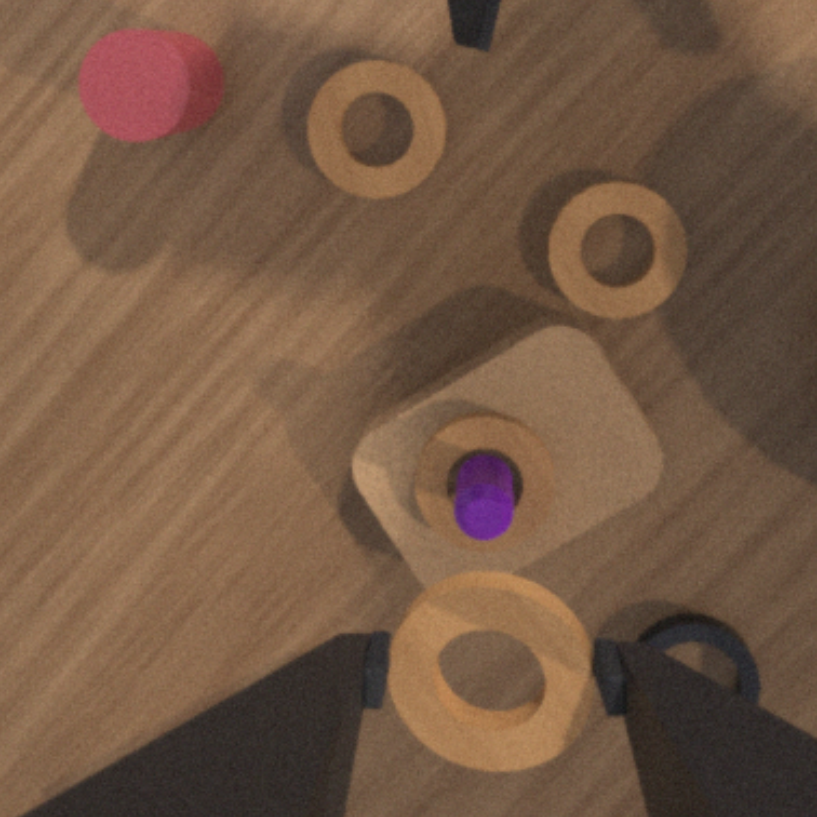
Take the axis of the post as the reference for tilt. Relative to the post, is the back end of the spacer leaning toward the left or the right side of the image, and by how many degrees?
Toward the left side, 6 degrees
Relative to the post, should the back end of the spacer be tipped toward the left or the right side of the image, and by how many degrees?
Toward the right side, 6 degrees
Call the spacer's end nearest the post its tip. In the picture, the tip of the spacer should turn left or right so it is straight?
left
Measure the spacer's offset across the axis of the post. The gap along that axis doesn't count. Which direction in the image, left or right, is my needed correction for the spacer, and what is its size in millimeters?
Left, 2.1 mm
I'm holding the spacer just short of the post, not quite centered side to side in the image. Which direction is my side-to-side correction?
Leftward.
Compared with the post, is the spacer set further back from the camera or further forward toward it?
Further forward
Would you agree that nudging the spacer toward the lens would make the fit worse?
Yes
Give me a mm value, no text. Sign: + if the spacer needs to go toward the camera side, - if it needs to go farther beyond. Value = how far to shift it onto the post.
-2.1
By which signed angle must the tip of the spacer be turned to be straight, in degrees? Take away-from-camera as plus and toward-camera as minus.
+6°
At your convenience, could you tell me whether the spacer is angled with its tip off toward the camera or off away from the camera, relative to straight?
Toward
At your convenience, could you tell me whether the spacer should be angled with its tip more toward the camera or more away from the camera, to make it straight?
Away
